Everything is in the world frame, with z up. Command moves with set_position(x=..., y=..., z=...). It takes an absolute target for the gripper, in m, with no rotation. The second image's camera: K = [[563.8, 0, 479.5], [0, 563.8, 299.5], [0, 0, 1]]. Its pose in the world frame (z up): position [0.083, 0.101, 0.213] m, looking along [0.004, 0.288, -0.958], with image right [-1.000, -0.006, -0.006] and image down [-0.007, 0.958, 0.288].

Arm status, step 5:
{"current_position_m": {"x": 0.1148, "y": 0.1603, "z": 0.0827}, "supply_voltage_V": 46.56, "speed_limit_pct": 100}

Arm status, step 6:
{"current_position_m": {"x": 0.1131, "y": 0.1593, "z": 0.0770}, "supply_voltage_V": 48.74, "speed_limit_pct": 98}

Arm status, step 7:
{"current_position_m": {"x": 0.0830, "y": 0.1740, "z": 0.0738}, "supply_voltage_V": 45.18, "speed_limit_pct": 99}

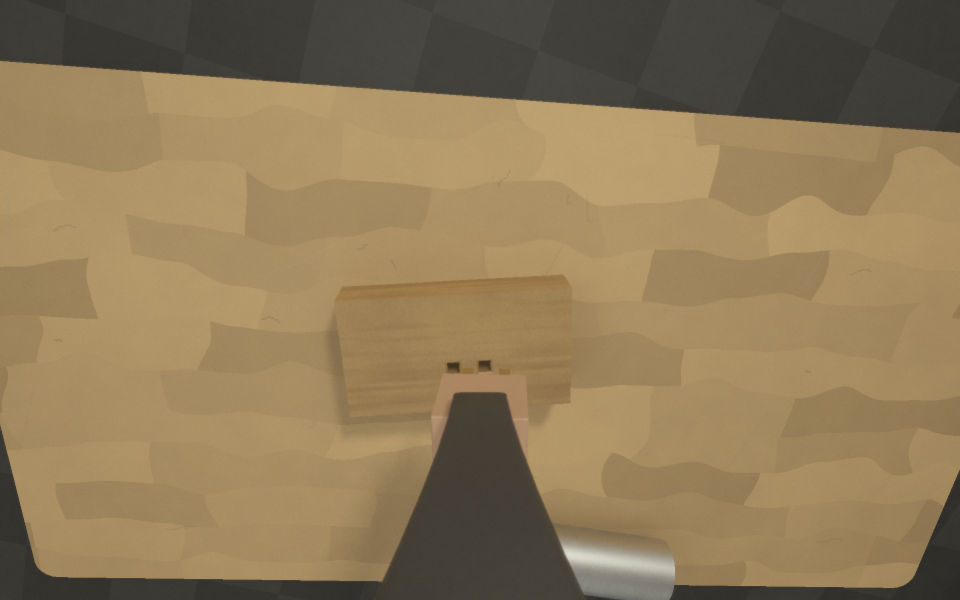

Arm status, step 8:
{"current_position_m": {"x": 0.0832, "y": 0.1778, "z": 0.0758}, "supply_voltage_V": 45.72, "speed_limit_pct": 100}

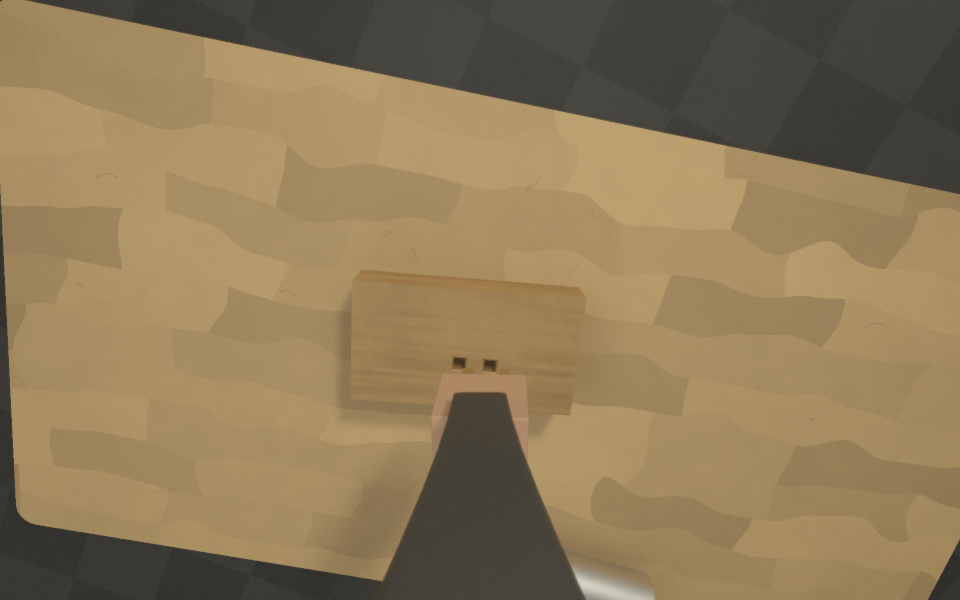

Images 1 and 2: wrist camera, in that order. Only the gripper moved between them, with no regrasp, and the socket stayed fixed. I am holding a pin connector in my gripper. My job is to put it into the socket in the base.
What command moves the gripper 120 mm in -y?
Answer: set_position(x=0.0832, y=0.0578, z=0.0758)
